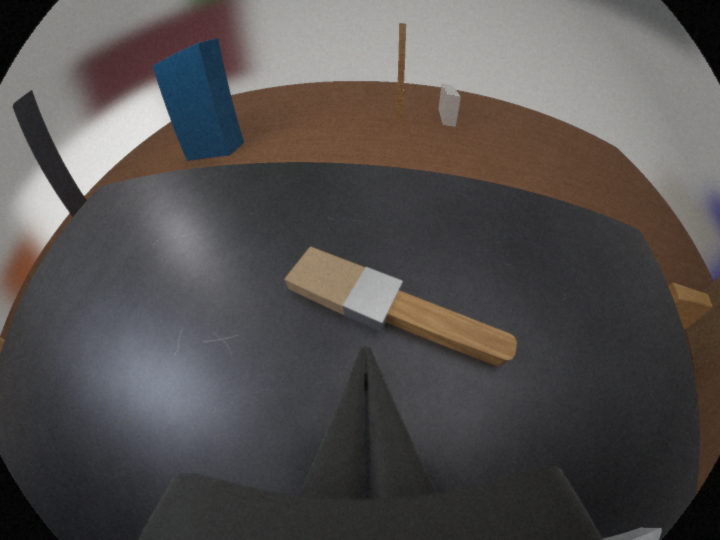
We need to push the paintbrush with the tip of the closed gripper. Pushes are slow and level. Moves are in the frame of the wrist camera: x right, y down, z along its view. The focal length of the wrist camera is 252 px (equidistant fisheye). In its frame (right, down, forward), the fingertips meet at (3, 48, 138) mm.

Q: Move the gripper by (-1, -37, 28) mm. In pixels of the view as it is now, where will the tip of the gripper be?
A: (363, 287)

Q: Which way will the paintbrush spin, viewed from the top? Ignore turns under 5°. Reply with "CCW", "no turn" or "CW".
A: CW

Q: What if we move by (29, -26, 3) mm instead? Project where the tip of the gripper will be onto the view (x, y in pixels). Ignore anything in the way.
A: (416, 308)

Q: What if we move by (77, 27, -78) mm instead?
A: (554, 455)

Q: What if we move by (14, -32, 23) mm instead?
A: (386, 295)
